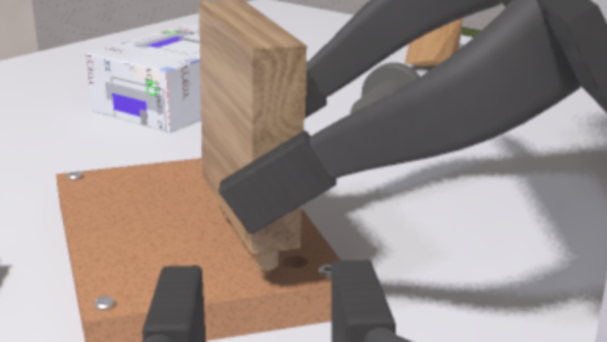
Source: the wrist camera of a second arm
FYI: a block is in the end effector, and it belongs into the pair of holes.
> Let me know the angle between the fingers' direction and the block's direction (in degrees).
56.0
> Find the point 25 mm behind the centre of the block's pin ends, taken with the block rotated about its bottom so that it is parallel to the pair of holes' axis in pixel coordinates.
(244, 143)
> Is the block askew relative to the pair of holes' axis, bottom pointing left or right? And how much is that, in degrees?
1.3° left
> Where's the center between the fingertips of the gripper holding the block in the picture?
(240, 163)
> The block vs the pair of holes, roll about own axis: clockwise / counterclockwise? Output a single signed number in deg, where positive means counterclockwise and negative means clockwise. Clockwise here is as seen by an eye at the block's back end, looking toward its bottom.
1.4
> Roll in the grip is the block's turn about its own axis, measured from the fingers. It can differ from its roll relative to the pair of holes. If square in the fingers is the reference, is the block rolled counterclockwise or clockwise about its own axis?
Counterclockwise
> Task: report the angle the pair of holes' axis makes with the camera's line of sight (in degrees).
63.8
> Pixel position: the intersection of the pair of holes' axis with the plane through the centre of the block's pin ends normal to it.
(276, 217)
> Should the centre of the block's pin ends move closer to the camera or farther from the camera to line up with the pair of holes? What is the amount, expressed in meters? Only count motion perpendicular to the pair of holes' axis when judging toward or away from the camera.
0.011 m farther
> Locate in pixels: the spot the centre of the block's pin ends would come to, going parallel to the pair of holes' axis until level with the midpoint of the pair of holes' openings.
(247, 252)
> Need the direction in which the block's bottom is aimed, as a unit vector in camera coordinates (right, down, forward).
[-0.01, 0.89, 0.45]
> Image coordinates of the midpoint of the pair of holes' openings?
(276, 233)
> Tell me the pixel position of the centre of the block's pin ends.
(246, 236)
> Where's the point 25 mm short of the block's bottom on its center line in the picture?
(247, 143)
